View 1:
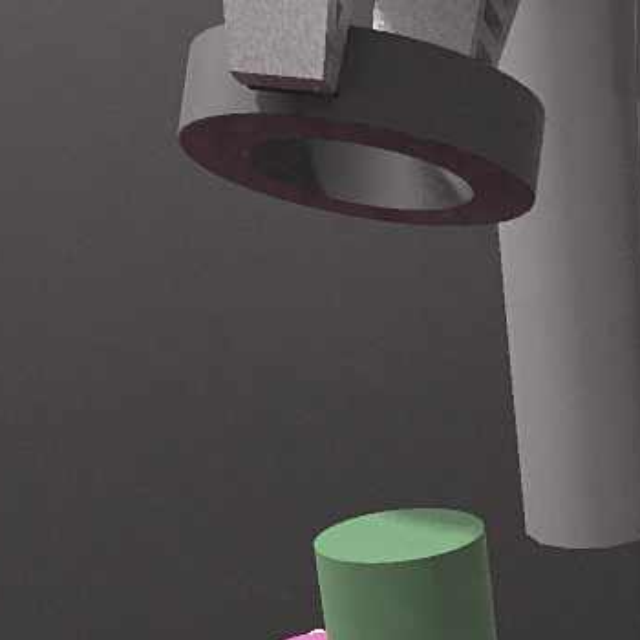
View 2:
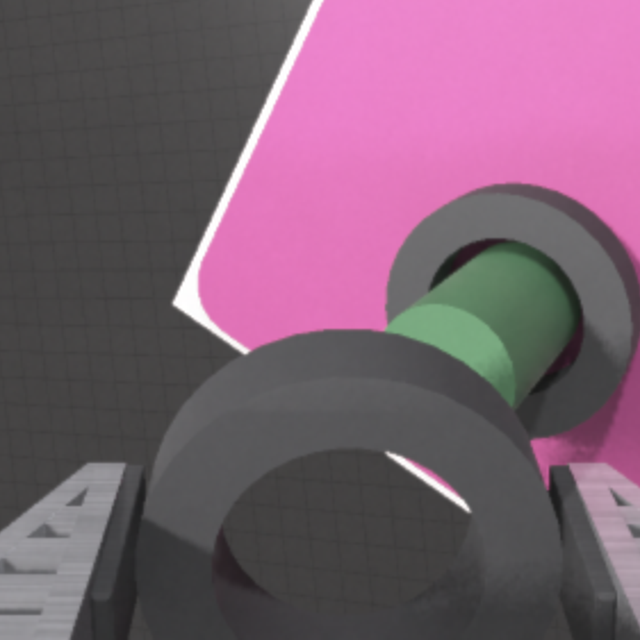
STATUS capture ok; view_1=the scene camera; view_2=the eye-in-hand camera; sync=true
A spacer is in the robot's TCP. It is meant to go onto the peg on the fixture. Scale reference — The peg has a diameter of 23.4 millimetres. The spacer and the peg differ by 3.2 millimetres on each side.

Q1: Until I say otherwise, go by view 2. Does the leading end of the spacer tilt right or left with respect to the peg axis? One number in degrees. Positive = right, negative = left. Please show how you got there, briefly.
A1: Leading end at (345, 507)
10 mm back along its center line: (348, 559)
If it were straight, that would be at (310, 544)
The difference has a component of 35.2 px right
At about 8.51 px/mm, that's 35.2 / 8.51 = 4.1 mm
Its rear end leans asin(4.1 / 10) = 24° that way, so its leading end points left
=> -24

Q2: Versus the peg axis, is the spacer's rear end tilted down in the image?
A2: Yes

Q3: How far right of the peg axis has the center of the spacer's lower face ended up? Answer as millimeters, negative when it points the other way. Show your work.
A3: Leading end at (345, 507), peg at (442, 377)
Gap along the axis ≈ 49.0 mm
Pushed straight on, it lands at (469, 377)
Its miss has a component of 27.6 px right
Scale that way ≈ 6.21 px/mm
Offset = 27.6 / 6.21 = 4.4 mm
=> 4.4
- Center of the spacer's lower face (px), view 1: (360, 176)
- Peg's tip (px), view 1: (399, 534)
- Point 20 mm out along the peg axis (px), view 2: (397, 421)
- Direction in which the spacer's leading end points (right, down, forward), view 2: [0.00, -0.24, 0.97]
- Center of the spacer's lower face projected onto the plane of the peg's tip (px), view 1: (402, 524)

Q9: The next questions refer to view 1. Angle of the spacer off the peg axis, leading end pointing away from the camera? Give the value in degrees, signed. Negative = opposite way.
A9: -22

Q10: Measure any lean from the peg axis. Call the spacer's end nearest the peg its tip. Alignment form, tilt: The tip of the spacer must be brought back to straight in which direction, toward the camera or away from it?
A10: The tip must be brought back 22° away from the camera.
